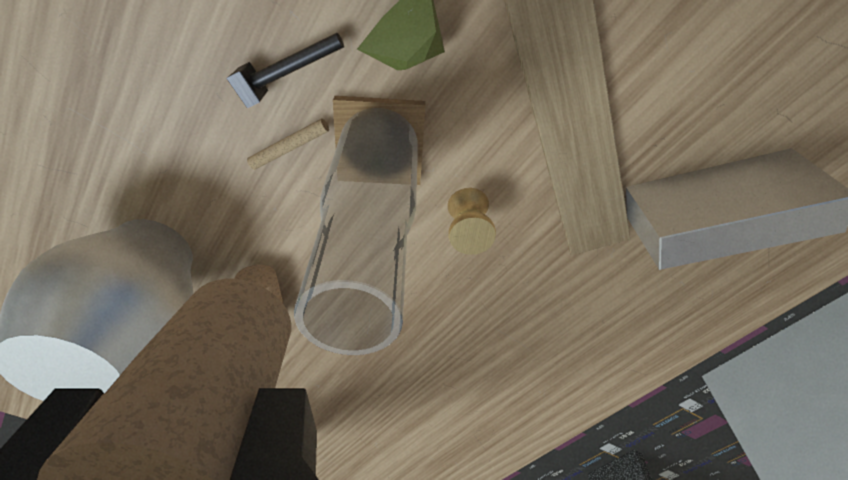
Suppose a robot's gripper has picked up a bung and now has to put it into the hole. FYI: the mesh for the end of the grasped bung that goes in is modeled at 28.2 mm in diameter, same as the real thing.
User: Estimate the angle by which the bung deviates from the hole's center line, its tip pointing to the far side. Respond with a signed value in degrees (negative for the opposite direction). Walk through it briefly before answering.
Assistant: If it were straight, the bung would be seen about 51° from end-on
It's seen about 44° from end-on
Its rear end leans 51 - 44 = 7° to the near side, so its tip points to the far side
Answer: +7
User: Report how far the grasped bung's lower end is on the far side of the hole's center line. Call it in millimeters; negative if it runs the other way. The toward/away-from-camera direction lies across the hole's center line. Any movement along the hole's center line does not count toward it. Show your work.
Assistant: Tip at [240, 321], hole at [348, 321]
Gap along the axis ≈ 22.1 mm
Pushed straight in, it lands at [264, 263]
Its miss has a component of 36.4 px to the near side
Scale that way ≈ 2.37 px/mm
Offset = 36.4 / 2.37 = 15.4 mm
Answer: -15.4
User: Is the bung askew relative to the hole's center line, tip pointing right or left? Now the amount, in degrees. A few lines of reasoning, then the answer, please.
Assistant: Tip at [240, 321]
30 mm back along its center line: [183, 422]
If it were straight, that would be at [191, 436]
The difference has a component of 9.5 px left
At about 5.54 px/mm, that's 9.5 / 5.54 = 1.7 mm
Its rear end leans asin(1.7 / 30) = 3° that way, so its tip points right
Answer: Right, 3°
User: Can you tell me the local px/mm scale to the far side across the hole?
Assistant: 2.2
